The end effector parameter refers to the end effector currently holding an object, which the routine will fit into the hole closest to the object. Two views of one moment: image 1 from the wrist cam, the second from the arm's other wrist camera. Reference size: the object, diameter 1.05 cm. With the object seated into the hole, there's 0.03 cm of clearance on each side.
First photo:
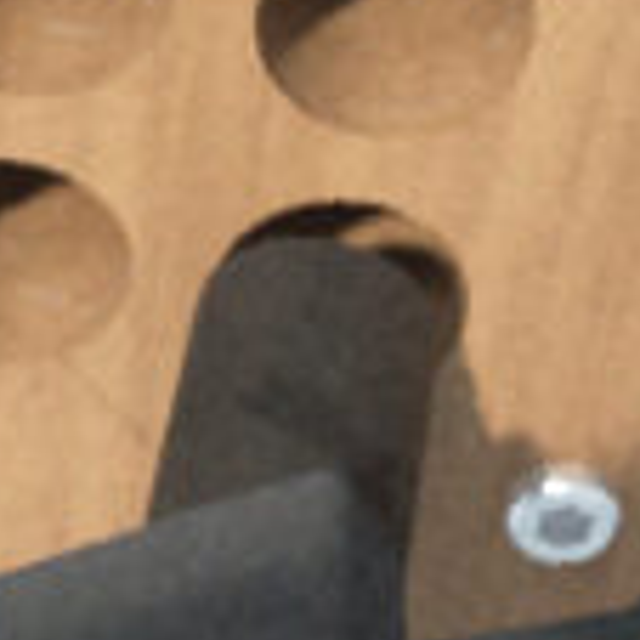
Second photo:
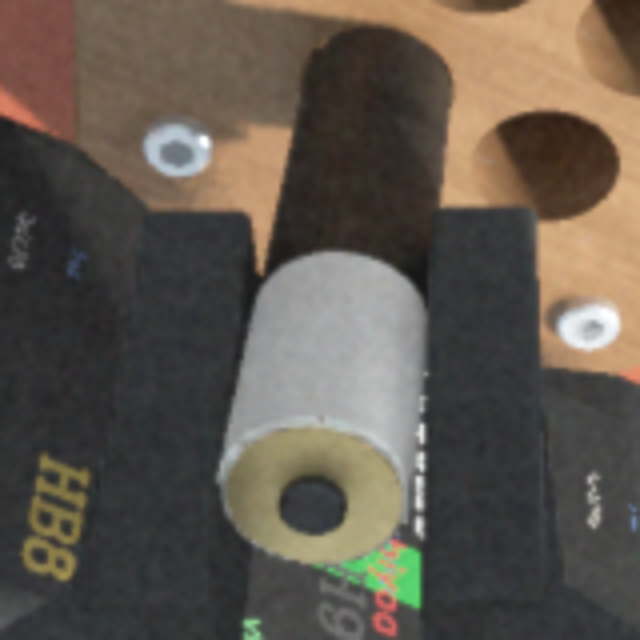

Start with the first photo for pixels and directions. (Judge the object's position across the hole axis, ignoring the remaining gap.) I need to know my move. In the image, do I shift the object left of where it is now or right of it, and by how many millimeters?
Right of it, 0.8 mm

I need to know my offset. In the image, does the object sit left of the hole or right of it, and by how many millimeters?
Left of it, 0.8 mm

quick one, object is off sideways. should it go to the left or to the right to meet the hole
to the right

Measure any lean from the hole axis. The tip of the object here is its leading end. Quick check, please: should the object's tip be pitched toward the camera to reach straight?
No

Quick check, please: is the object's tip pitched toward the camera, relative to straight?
Yes

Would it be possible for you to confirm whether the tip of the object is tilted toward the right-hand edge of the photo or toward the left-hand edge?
It is tilted toward the right-hand edge.

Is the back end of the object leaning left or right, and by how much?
Left, 9°
